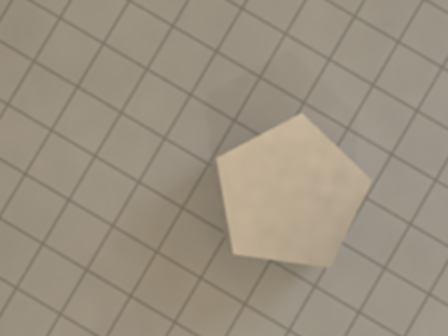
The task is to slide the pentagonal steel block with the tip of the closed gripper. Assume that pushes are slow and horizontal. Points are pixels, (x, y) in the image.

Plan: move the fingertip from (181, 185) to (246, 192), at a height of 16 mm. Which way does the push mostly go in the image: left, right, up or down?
right

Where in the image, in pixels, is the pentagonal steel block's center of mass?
(284, 196)

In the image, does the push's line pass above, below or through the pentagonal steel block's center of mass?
Through it

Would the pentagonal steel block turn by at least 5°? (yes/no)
no
